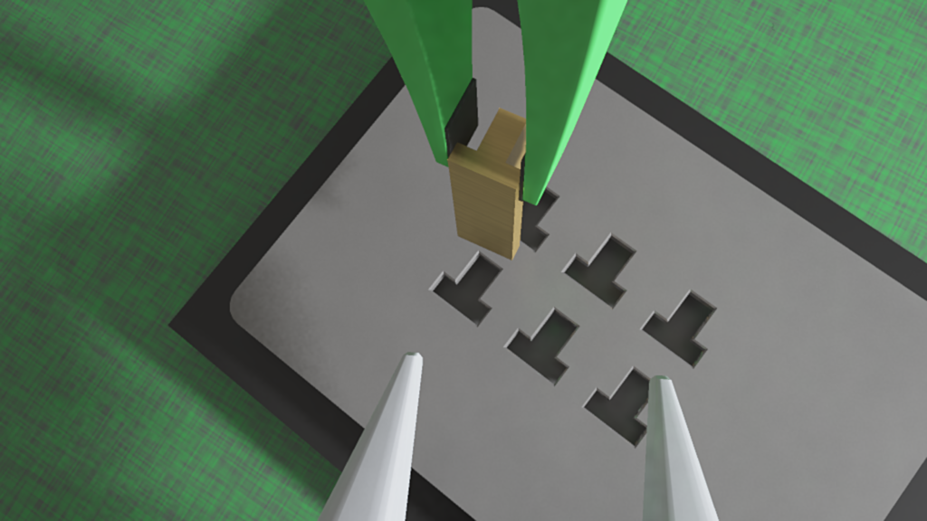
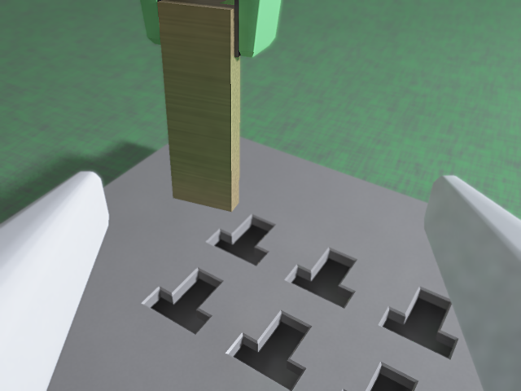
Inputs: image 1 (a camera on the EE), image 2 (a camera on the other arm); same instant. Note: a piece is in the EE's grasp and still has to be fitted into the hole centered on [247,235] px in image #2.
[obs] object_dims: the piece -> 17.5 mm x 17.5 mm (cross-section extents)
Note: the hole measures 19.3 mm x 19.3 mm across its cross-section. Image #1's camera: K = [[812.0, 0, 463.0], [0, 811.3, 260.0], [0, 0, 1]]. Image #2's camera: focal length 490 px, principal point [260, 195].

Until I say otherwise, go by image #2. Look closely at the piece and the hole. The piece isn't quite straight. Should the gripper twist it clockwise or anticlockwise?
clockwise
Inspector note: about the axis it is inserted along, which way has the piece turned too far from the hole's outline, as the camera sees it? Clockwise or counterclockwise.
counterclockwise
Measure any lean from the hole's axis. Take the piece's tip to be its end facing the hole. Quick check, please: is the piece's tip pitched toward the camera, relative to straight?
Yes
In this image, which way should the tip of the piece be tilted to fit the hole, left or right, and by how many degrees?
Right, 2.1 degrees
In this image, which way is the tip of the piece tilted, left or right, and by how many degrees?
Left, 2.1 degrees
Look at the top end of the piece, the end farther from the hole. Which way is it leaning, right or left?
Right
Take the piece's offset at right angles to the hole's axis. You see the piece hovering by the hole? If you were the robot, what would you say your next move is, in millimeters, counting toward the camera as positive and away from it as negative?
-11.9 mm
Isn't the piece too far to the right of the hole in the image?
No
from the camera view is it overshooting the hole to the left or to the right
to the left
